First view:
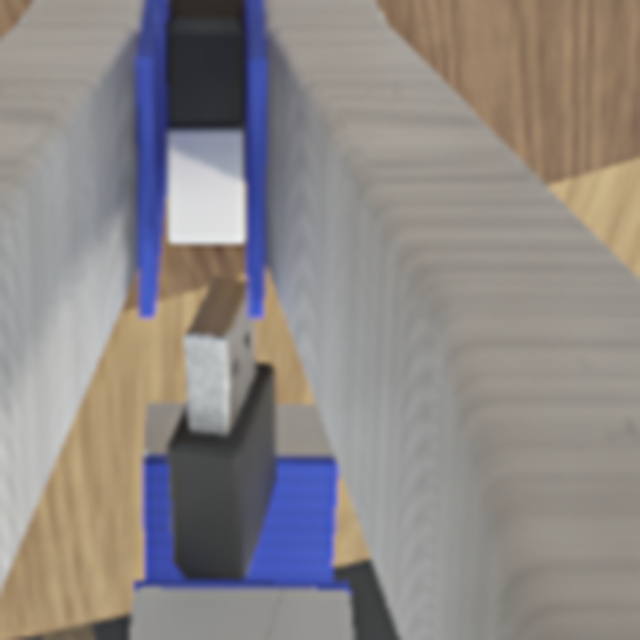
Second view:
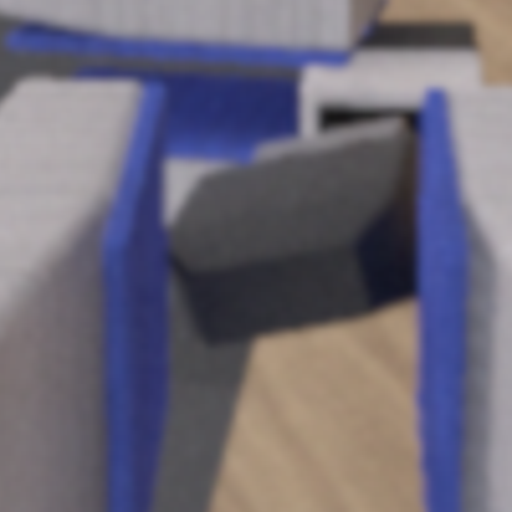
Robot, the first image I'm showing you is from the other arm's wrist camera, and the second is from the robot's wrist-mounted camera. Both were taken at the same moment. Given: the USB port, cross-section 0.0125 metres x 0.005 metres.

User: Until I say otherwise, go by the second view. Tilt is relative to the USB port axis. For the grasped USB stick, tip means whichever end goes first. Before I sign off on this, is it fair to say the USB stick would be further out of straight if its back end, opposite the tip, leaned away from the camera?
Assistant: No

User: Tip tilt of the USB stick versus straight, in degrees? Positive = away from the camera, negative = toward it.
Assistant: +2°

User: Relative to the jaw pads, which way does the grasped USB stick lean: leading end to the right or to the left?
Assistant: right

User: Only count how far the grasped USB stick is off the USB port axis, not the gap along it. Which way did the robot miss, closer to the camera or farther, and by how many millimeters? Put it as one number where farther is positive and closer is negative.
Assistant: -1.2 mm

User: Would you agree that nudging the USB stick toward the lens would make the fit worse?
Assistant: Yes

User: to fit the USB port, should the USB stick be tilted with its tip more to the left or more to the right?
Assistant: left

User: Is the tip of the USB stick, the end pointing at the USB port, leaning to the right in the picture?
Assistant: Yes

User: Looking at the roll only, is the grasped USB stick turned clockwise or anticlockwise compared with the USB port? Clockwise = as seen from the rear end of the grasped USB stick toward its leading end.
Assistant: anticlockwise

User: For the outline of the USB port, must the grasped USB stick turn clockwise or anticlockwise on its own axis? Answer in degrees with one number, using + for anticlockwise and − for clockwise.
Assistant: -14

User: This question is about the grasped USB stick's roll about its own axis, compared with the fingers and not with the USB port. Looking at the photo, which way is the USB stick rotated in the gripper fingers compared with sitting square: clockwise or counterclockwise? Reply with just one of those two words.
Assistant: counterclockwise

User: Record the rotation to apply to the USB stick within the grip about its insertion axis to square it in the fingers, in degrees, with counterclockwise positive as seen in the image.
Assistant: -14°

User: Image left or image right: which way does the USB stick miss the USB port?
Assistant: Image left

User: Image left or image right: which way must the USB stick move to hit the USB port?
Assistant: Image right
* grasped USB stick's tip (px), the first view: [219, 306]
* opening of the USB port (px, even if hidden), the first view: [207, 200]
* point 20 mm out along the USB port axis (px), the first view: [207, 351]
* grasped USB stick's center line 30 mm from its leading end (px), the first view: [227, 534]
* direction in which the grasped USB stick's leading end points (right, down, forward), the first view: [-0.02, -0.93, -0.37]
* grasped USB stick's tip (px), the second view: [337, 157]
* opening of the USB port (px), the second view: [391, 135]
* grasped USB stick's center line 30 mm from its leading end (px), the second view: [285, 277]
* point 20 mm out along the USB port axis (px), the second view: [389, 213]
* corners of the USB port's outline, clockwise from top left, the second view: [317, 105], [466, 108], [464, 165], [316, 162]
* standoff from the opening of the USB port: 10.6 mm
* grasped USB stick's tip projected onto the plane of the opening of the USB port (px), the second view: [341, 119]
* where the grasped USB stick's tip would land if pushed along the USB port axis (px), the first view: [219, 223]
